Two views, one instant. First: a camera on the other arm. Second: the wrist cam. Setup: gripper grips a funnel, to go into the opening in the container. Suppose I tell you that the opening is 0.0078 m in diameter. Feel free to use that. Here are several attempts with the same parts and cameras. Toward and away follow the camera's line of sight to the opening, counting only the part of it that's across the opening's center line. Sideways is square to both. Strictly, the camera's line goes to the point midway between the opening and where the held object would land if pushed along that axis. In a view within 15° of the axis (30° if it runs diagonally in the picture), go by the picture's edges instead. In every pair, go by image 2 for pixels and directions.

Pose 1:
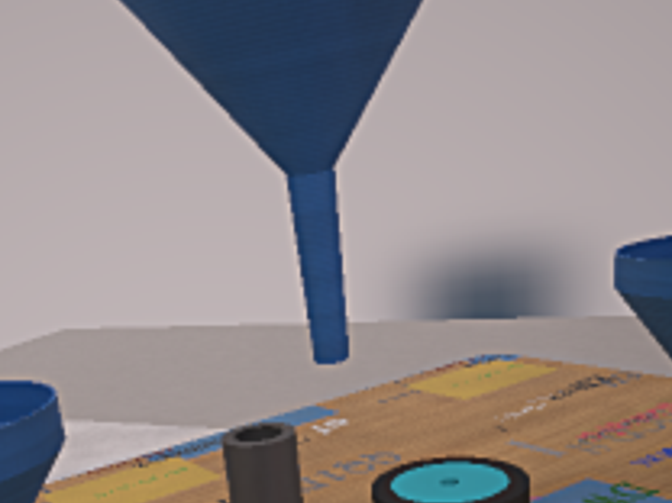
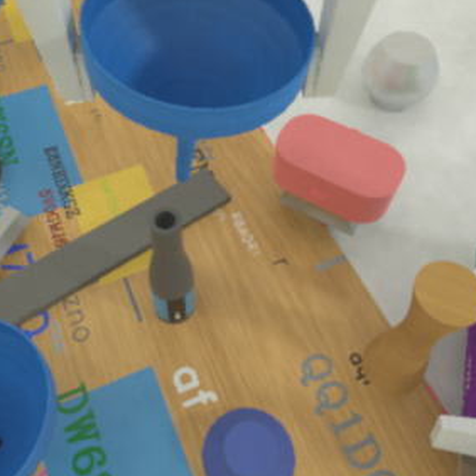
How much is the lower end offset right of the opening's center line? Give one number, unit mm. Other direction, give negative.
7.3
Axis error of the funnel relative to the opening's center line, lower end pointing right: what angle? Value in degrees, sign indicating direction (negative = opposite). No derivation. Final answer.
-5
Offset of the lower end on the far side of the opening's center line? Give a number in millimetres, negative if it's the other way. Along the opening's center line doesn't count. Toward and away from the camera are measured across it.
10.4
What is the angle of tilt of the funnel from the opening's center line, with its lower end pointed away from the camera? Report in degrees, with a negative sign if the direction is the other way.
4
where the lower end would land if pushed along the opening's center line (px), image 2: (183, 194)
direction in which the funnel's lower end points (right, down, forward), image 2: [-0.08, 0.54, 0.84]
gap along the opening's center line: 11.1 mm

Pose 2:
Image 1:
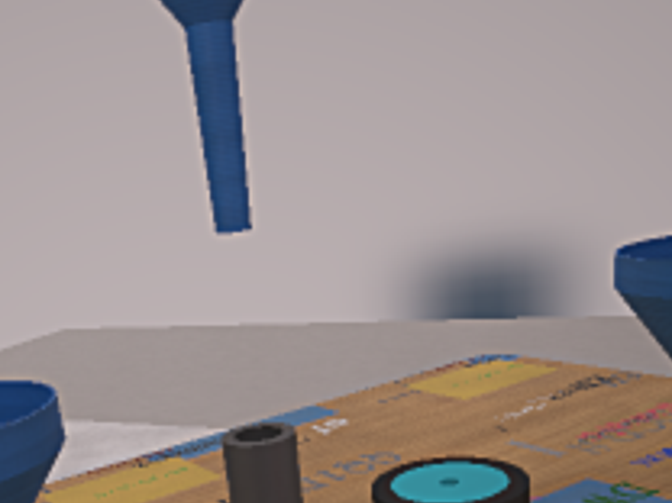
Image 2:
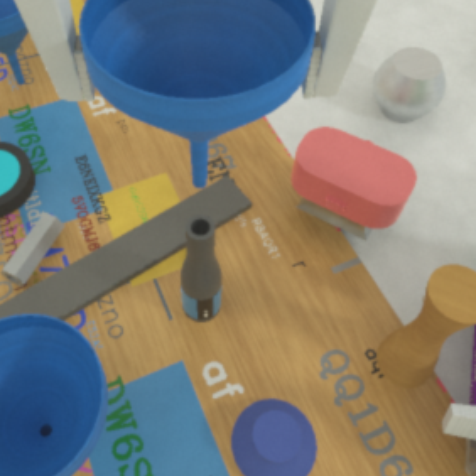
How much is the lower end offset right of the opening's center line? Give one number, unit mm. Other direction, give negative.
0.0
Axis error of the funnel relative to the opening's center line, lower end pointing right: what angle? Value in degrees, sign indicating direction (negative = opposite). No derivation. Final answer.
0
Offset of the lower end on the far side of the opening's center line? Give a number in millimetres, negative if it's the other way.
0.0
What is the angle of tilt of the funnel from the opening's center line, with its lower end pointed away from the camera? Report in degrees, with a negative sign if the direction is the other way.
0
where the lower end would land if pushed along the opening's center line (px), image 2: (200, 227)
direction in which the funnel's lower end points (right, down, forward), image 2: [0.01, 0.59, 0.81]
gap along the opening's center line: 29.7 mm

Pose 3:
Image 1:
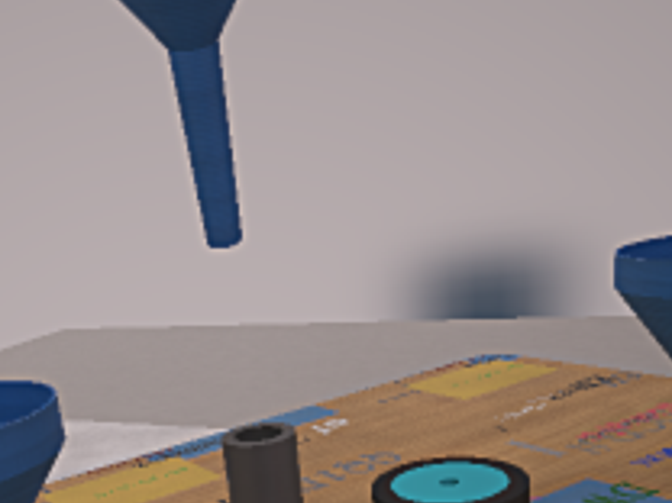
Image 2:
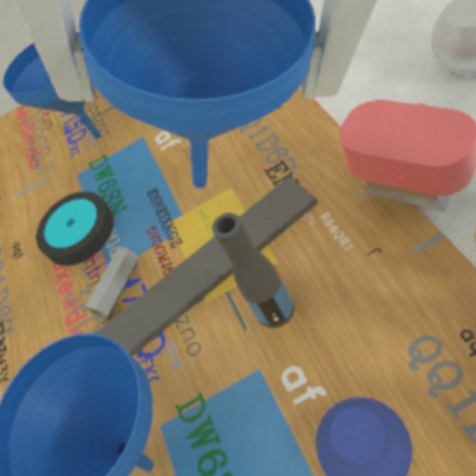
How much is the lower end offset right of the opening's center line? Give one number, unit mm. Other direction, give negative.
-0.6
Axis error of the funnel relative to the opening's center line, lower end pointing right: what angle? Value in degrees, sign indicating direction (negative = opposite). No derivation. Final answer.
-17
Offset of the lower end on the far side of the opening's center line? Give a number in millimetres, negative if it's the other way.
-1.3
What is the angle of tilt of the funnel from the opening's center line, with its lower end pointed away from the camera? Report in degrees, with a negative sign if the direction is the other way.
12
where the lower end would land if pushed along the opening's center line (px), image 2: (226, 227)
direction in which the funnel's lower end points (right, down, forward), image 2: [0.01, 0.59, 0.81]
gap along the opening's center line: 28.7 mm

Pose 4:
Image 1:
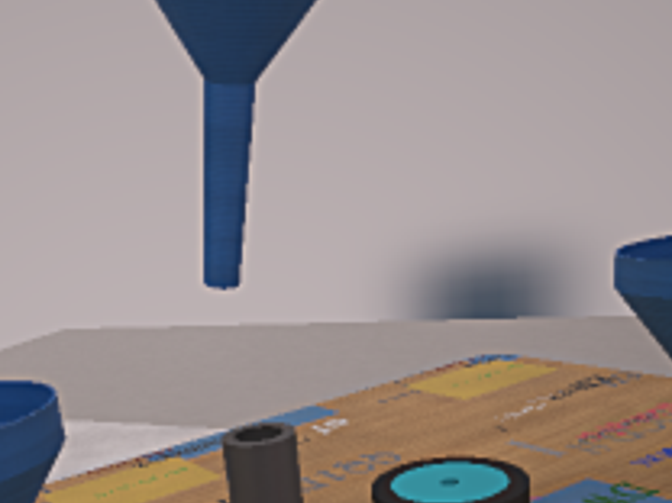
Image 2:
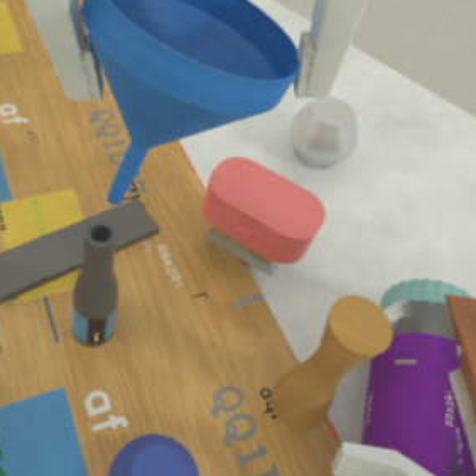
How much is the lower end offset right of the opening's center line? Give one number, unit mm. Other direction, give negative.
3.4
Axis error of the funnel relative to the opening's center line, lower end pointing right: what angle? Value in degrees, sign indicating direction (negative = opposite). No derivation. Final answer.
-15
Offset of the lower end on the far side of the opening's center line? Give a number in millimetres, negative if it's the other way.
-3.1
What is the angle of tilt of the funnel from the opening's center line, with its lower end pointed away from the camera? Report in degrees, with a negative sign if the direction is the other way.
-8
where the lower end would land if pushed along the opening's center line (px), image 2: (109, 241)
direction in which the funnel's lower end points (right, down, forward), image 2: [-0.41, 0.71, 0.57]
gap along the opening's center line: 23.5 mm

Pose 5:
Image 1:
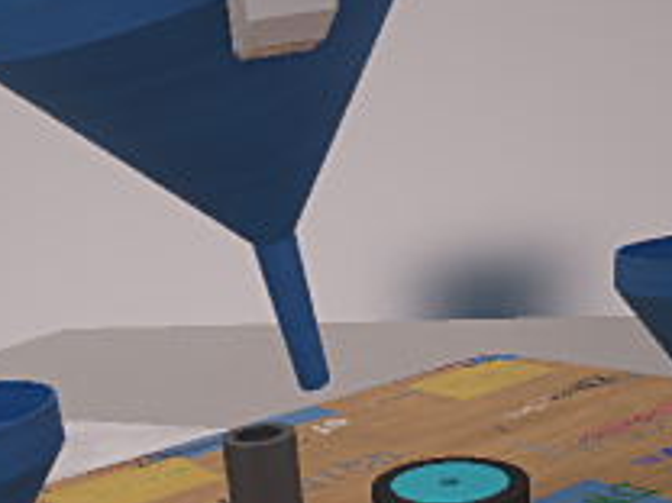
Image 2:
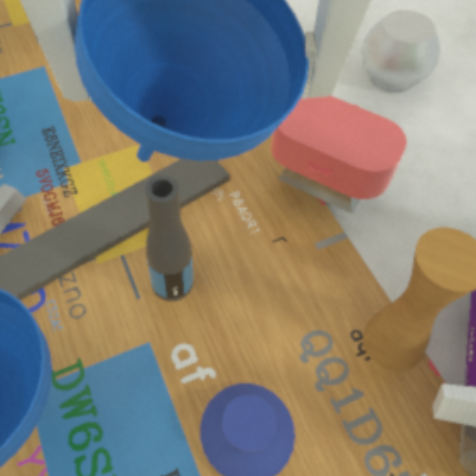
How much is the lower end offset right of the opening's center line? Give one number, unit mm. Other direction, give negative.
-5.0
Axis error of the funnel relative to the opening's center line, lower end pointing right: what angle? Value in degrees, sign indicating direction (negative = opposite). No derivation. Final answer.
-15
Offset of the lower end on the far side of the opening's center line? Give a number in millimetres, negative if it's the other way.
11.7
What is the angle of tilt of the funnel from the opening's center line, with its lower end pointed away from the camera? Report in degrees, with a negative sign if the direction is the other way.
16
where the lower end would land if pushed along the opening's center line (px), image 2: (144, 164)
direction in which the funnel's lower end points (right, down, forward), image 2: [-0.28, 0.38, 0.88]
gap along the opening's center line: 5.0 mm
